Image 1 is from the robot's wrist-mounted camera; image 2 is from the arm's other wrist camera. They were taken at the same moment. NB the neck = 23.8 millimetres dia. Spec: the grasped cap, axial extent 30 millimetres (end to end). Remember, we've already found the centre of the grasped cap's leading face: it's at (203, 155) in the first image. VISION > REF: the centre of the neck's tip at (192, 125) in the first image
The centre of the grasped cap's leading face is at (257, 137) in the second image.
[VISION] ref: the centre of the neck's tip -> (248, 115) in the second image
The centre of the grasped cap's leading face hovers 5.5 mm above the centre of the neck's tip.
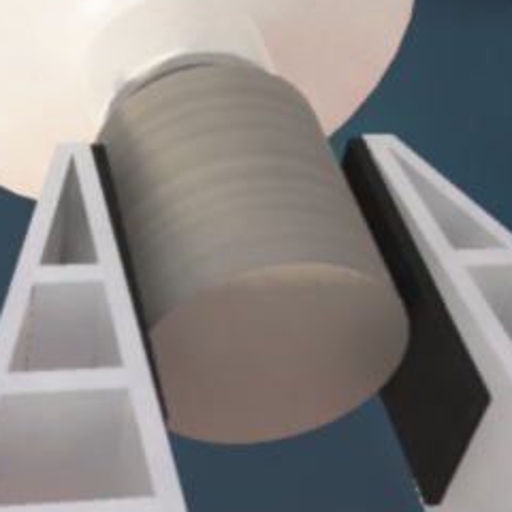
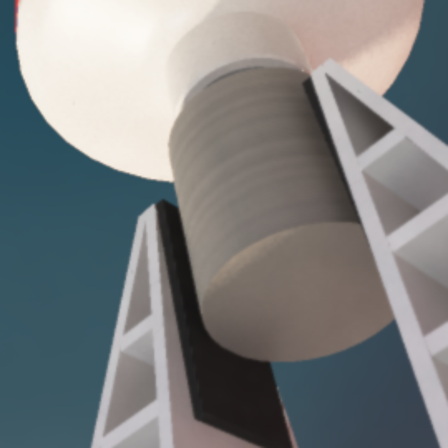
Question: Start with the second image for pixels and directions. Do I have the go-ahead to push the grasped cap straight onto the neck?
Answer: Yes. It's lined up and straight, so guide it straight on.
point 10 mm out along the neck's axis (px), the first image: (210, 181)
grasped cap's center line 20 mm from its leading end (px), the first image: (245, 282)
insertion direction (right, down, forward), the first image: [-0.11, -0.61, 0.78]
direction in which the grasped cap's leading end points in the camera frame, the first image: [-0.11, -0.61, 0.78]
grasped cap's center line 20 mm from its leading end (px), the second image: (289, 236)
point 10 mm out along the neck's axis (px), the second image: (263, 159)
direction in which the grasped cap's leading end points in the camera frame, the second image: [-0.11, -0.61, 0.78]
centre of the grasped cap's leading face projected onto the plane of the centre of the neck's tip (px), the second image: (249, 114)
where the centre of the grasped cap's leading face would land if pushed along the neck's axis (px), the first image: (194, 125)
